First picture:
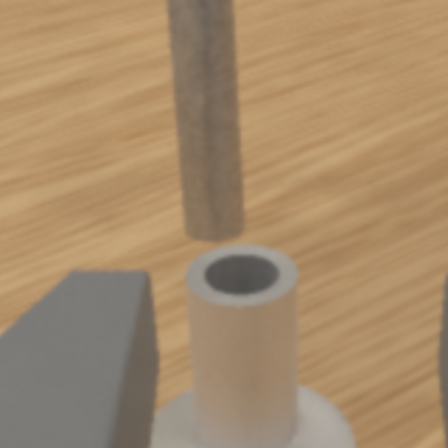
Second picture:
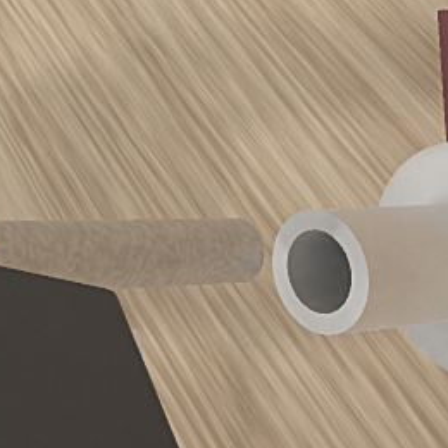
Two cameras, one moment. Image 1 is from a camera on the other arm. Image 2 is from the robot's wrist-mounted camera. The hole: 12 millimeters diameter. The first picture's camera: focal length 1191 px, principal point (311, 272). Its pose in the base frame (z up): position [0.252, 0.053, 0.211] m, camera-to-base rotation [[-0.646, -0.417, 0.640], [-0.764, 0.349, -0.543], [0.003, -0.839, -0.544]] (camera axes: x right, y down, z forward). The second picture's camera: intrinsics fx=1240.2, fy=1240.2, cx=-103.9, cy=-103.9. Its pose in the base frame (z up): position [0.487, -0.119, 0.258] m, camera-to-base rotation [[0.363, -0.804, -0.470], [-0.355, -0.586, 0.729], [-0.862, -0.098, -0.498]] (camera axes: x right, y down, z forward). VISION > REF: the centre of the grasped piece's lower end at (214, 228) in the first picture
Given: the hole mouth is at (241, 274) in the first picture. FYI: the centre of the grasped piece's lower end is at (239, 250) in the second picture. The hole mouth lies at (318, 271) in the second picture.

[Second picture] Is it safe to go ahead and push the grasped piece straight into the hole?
Not yet. Swing the grasped piece's rear end 3.8° further from the camera, pivoting on its tip. Shift the grasped piece 4 mm toward the bottom of the picture and 4 mm nearer to the camera. Then push it straight in.
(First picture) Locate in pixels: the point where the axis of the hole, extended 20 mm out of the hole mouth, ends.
(237, 161)
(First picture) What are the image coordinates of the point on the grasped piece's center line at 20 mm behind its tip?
(206, 102)
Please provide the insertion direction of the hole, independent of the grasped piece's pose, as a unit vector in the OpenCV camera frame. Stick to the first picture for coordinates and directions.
[0.00, 0.84, 0.54]
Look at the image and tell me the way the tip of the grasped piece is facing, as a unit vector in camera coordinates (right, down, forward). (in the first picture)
[0.02, 0.87, 0.49]
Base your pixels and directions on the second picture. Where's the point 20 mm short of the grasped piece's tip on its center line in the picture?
(141, 253)
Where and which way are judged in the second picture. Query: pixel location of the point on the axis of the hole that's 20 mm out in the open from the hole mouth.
(219, 278)
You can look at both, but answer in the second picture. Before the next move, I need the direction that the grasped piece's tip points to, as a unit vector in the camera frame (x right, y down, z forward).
[0.83, 0.13, 0.55]
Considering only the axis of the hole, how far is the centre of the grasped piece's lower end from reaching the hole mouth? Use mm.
11 mm
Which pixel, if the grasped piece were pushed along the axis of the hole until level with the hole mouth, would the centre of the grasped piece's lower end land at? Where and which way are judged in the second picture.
(292, 246)
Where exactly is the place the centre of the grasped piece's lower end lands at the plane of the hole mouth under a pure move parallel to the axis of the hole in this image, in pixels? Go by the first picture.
(217, 289)
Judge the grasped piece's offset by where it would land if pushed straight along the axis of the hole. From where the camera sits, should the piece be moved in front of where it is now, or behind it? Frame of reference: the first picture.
behind
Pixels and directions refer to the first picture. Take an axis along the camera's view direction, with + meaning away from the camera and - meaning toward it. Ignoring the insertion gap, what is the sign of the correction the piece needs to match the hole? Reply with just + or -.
+
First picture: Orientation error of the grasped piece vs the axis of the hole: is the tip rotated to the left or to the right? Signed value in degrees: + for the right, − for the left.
0.9
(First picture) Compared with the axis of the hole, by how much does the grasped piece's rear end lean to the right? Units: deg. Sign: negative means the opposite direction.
-0.9
